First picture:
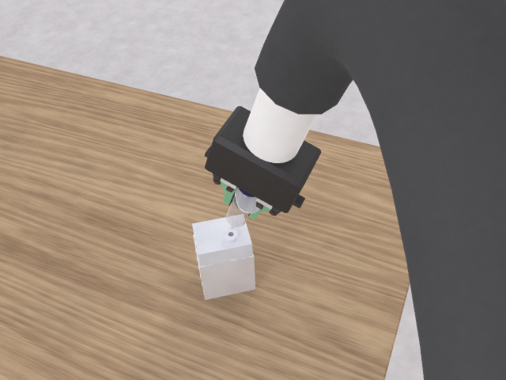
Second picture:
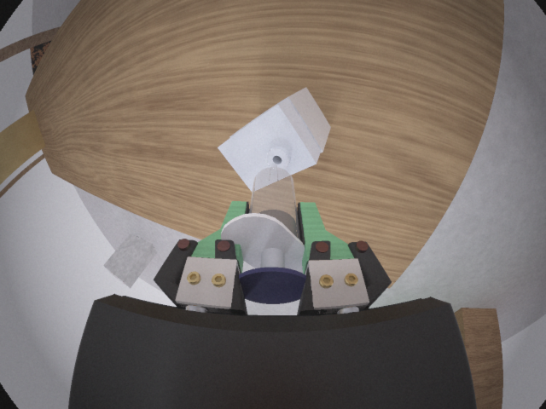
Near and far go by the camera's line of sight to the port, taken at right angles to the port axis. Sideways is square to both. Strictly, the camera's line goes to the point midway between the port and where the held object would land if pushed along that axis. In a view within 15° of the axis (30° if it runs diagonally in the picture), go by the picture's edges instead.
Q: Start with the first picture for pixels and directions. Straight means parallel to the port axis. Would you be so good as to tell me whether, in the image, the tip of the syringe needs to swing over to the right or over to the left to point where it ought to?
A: It needs to swing 16° over to the right.
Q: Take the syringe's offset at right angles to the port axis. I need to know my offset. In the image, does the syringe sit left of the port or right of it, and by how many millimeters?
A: Right of it, 1.6 mm
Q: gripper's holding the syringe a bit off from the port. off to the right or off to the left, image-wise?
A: to the right
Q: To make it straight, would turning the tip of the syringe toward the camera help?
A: Yes
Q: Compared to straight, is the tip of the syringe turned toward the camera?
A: No
